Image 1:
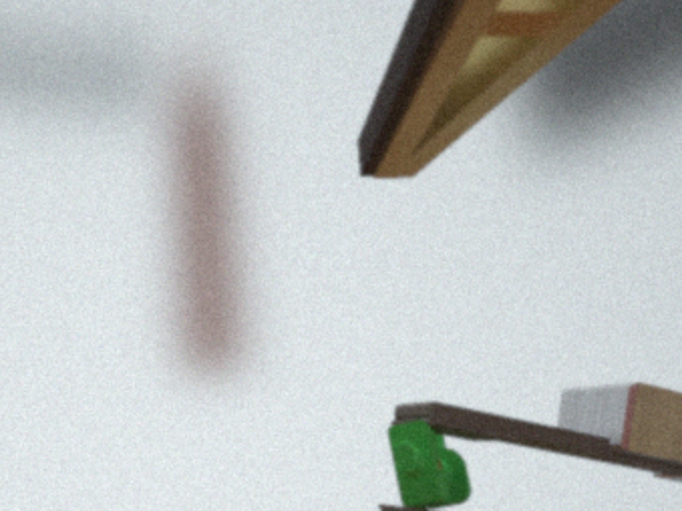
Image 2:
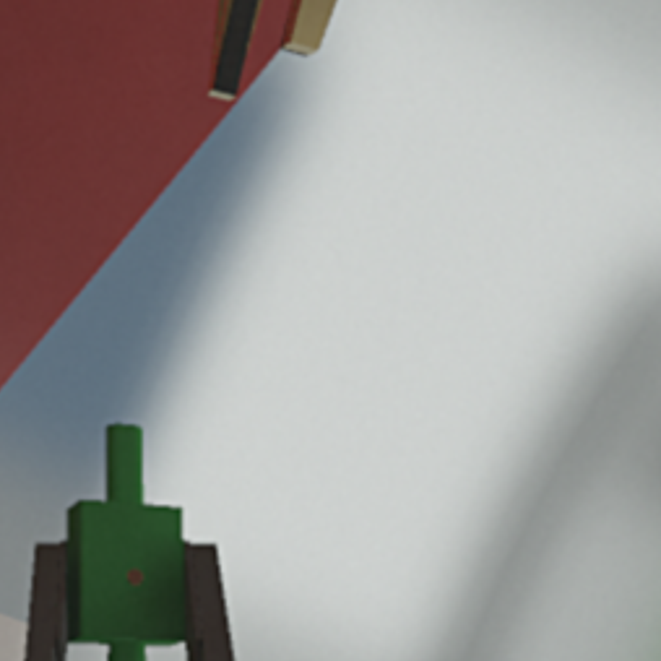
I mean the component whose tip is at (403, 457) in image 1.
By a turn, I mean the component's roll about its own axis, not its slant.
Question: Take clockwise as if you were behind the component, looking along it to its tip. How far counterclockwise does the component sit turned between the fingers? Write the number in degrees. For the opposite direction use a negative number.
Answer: -18.9

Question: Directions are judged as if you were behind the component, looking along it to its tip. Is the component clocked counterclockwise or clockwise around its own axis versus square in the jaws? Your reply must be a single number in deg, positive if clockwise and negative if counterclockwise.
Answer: 18.9

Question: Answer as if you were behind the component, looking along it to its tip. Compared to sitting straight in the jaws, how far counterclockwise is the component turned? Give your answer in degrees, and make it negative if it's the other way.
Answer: -18.9

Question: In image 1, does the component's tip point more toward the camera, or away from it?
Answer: Toward
